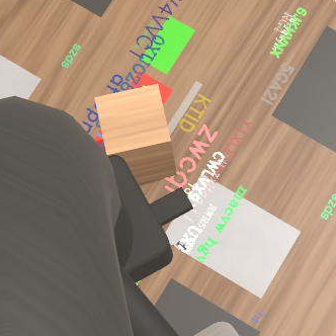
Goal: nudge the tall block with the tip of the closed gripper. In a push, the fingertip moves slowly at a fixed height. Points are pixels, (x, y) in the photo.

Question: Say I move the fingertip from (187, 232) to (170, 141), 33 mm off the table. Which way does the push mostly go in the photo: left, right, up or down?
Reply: up

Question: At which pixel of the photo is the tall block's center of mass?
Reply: (138, 138)

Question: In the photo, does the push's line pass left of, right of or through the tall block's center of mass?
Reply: Right of it

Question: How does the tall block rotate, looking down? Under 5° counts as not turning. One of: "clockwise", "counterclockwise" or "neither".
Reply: counterclockwise
